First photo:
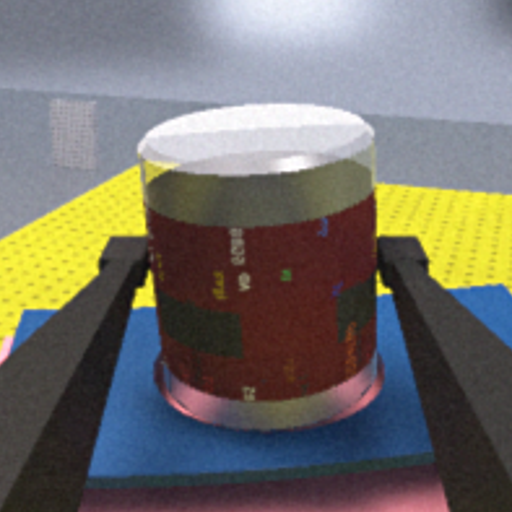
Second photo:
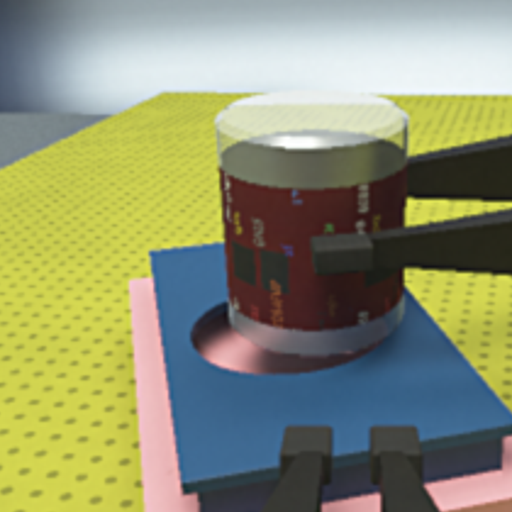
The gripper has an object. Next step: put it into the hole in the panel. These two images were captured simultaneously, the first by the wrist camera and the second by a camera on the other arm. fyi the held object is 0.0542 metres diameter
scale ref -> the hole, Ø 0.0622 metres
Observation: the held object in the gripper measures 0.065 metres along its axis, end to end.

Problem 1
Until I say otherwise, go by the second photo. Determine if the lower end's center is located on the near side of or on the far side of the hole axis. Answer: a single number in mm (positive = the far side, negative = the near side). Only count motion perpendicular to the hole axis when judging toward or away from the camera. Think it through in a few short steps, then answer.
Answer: The second photo: lower end at (316, 315), hole at (290, 326)
The first photo: lower end at (271, 373), hole at (269, 365)
Let g be the gap along the axis, d the offset away from the second photo's camera, and s the offset to the right in the second photo
s ≈ 8.5 mm
In the second photo it looks 2.7 mm out along the axis: 0.9 g + 0.44 d - 0.01 s = 2.7
In the first photo it looks 0.6 mm across the axis (right is positive): 1.0 d - 0.05 s = 0.6
Solving: g = 2.6 mm, d = 1.0 mm
=> 1.0
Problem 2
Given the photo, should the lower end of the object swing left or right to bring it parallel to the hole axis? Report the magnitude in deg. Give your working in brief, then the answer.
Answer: Lower end at (316, 315)
50 mm back along its center line: (313, 162)
If it were straight, that would be at (308, 160)
The difference has a component of 4.1 px right
At about 3.46 px/mm, that's 4.1 / 3.46 = 1.2 mm
Its back end leans asin(1.2 / 50) = 1° that way, so its lower end points left
=> 1° right
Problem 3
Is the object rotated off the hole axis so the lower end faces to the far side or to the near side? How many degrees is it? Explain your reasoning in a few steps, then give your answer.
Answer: If it were straight, the object would be seen about 65° from end-on
It's seen about 62° from end-on
Its back end leans 65 - 62 = 3° to the near side, so its lower end points to the far side
=> 3° to the far side
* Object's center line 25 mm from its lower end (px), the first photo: (265, 287)
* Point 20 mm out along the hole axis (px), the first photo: (269, 299)
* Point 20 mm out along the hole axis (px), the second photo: (286, 267)
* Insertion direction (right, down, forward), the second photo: [0.03, 0.92, 0.40]
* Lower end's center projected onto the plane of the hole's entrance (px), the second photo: (317, 323)
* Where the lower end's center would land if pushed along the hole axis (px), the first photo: (271, 382)
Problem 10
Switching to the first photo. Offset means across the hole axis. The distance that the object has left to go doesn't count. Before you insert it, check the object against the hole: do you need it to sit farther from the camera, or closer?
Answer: Farther
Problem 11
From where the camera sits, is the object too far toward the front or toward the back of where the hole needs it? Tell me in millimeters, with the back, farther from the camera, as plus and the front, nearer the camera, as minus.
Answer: -8.5 mm
